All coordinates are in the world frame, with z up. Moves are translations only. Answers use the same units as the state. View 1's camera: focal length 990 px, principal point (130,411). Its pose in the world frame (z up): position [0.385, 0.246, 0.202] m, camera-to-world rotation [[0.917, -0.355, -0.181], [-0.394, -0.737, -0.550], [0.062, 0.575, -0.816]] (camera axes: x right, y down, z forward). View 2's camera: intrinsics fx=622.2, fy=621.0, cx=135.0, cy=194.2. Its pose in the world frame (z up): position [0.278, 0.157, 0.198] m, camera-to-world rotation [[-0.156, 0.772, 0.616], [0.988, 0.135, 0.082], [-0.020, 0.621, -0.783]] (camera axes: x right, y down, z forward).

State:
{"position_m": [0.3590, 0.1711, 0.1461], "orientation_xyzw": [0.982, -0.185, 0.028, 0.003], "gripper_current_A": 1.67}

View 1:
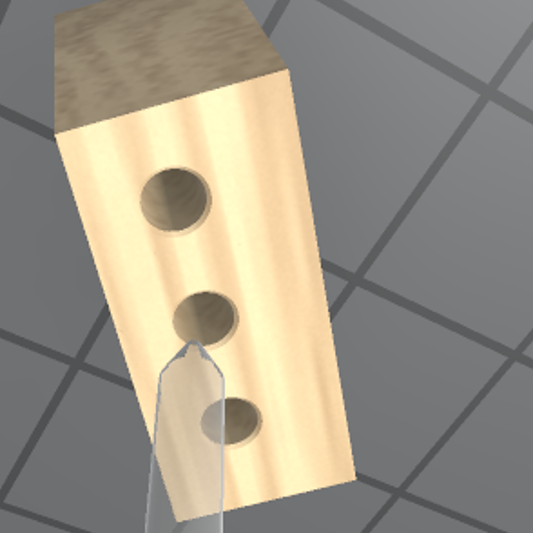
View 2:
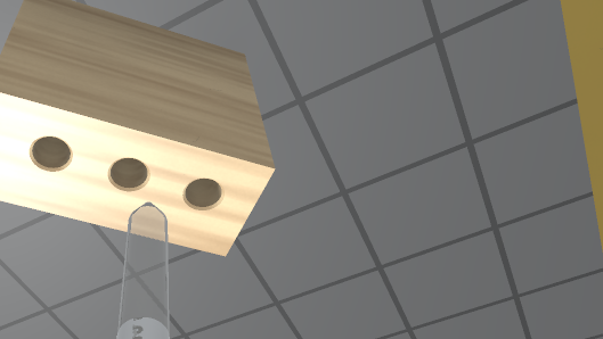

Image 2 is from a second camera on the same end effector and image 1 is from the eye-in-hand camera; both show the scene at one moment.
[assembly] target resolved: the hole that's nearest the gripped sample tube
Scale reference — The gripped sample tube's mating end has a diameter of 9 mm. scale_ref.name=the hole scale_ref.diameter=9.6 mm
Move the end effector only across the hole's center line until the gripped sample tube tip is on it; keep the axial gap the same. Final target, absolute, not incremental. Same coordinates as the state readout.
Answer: [0.3605, 0.1662, 0.1461]
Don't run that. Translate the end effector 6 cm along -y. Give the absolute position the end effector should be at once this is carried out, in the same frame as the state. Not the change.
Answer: [0.3590, 0.1111, 0.1461]
